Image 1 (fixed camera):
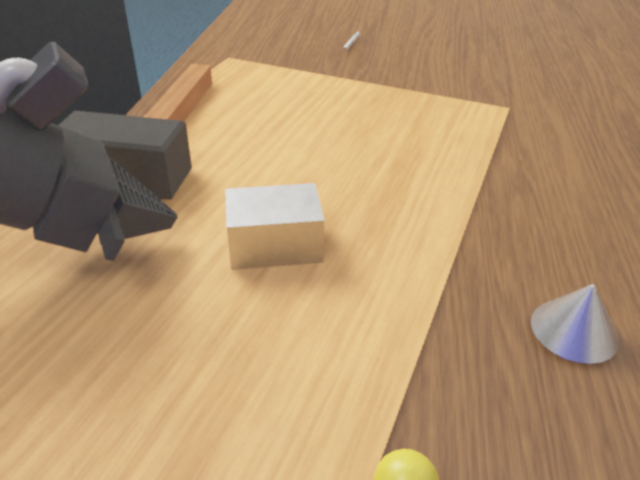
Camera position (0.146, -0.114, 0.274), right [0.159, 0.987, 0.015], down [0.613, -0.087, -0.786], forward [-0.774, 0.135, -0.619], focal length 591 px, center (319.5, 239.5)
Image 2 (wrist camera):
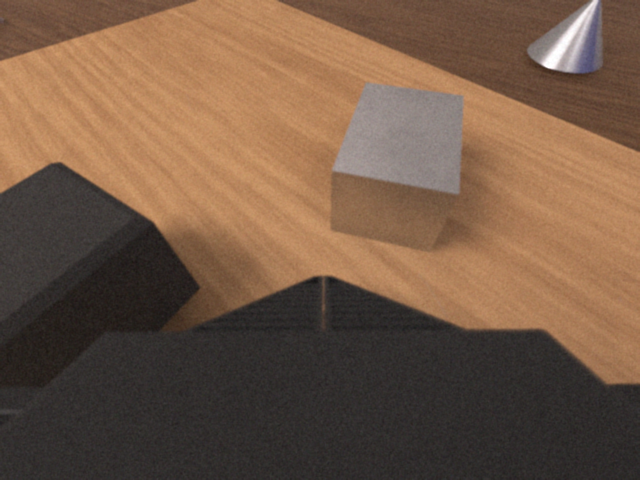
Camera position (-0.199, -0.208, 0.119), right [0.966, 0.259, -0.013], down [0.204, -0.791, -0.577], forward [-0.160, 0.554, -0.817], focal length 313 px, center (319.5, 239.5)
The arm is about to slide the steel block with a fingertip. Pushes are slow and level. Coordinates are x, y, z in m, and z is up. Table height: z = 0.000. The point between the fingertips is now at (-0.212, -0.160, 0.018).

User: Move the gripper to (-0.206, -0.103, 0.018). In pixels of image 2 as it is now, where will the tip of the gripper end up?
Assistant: (367, 183)

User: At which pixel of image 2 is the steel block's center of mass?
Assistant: (396, 163)

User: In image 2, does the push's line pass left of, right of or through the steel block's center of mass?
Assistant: Left of it

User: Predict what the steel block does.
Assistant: It slides, and turns clockwise by about 10° (seen from above).

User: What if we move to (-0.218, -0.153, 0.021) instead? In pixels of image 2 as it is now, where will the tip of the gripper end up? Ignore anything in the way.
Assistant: (311, 266)

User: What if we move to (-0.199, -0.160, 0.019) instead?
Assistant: (357, 296)

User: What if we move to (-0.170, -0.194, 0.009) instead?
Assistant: (427, 437)

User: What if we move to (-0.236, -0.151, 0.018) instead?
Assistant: (268, 255)
